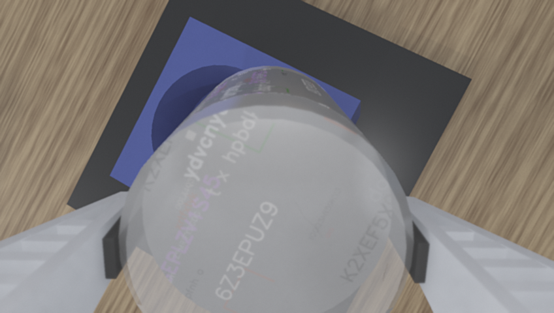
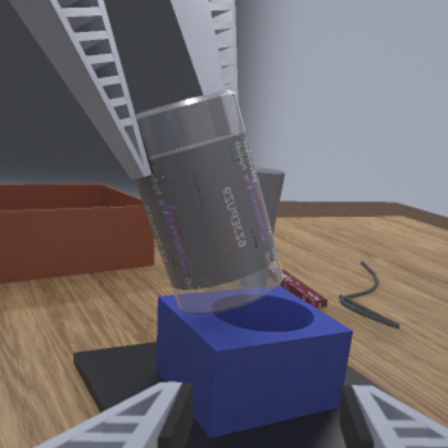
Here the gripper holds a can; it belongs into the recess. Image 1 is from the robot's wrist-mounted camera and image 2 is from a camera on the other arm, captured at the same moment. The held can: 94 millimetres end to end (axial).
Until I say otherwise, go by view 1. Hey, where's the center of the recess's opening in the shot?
(215,132)

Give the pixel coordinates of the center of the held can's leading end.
(269,140)

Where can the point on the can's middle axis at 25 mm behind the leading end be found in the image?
(268,157)

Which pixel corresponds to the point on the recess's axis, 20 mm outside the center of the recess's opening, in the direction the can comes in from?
(200,128)

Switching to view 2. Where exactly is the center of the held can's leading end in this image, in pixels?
(232,293)

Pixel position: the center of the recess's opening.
(263,311)

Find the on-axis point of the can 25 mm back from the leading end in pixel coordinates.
(218,248)

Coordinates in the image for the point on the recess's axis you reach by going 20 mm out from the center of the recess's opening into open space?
(266,278)

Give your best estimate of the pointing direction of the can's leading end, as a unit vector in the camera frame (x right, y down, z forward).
[0.25, 0.89, 0.38]

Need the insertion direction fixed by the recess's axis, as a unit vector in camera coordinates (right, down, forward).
[-0.11, 0.91, 0.39]

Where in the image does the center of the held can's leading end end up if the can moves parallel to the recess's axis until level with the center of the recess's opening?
(229,321)

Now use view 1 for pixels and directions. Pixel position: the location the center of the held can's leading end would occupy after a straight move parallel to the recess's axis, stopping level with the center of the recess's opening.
(276,142)

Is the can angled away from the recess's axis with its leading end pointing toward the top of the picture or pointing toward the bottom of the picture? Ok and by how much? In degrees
Up, 17.5°

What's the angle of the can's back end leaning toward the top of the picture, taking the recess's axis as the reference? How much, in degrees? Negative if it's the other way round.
-17.5

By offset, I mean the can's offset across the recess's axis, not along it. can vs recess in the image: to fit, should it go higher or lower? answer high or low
high

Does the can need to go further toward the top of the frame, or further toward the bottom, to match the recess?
Further toward the top

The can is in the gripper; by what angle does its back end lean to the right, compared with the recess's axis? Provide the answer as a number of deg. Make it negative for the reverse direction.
10.3

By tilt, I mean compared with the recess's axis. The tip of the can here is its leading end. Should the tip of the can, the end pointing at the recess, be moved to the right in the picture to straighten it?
Yes

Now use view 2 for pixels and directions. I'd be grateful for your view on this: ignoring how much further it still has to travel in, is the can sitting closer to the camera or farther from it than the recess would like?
closer

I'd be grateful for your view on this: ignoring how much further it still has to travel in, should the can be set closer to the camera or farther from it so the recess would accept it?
farther
